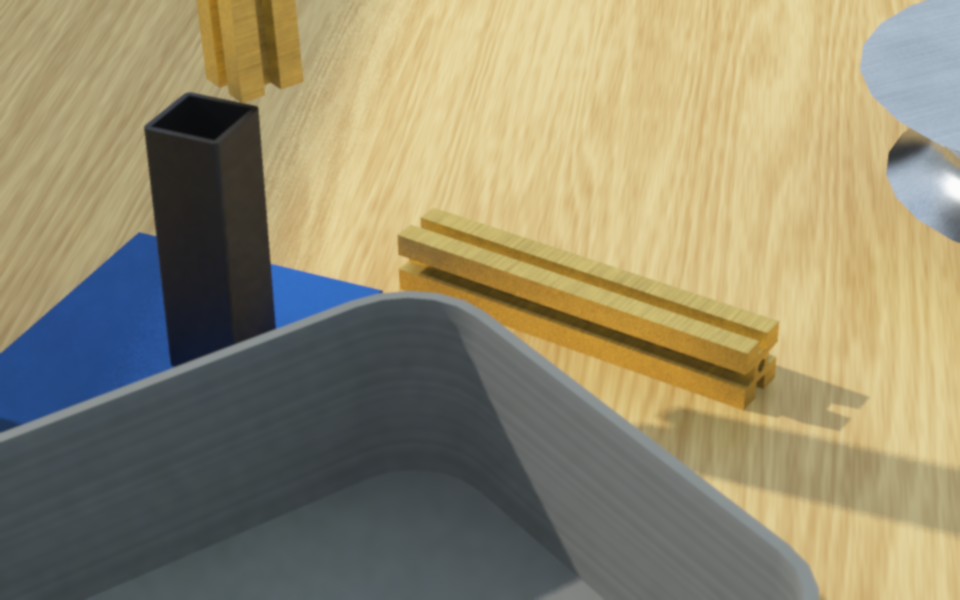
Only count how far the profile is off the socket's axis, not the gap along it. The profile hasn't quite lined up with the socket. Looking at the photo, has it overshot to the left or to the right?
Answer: It has overshot to the right.

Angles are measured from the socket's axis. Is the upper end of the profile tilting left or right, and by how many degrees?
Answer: Left, 2 degrees

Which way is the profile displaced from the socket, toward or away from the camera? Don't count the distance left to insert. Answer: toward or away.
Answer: away

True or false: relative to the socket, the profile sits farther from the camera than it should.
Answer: True

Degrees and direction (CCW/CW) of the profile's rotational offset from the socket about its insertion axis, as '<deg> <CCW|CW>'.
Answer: 29 CW

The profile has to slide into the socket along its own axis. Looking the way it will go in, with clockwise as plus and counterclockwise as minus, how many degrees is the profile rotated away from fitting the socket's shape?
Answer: +29°

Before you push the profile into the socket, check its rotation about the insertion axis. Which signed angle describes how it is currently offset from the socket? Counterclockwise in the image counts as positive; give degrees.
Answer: -29°
